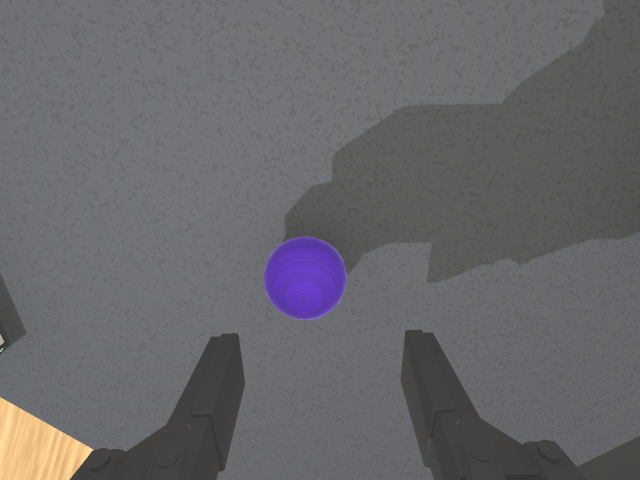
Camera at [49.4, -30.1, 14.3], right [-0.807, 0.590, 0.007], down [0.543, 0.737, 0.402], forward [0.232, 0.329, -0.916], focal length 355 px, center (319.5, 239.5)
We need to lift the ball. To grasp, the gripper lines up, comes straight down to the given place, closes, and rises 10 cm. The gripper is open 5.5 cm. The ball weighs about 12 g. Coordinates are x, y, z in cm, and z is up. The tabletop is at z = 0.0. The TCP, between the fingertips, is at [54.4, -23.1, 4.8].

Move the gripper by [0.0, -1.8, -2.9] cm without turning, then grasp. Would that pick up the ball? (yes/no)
yes

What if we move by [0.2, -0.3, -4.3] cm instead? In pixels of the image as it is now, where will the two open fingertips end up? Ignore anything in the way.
[252, 291] and [374, 289]

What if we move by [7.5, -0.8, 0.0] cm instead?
[82, 436] and [224, 433]

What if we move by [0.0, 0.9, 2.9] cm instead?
[242, 453] and [441, 450]
